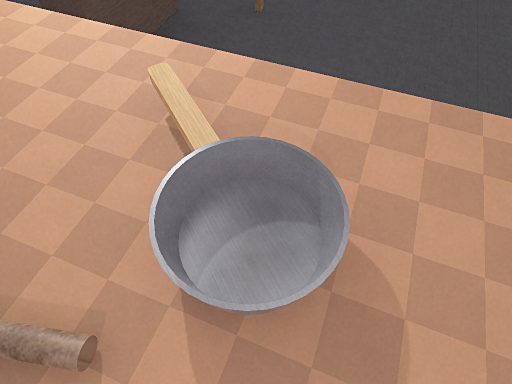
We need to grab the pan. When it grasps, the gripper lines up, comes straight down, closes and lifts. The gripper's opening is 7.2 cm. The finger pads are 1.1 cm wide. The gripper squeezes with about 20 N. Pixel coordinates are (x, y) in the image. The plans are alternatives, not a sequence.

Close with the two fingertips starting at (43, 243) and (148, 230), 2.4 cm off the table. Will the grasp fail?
Yes.

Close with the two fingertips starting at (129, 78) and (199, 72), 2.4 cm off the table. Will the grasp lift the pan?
No.
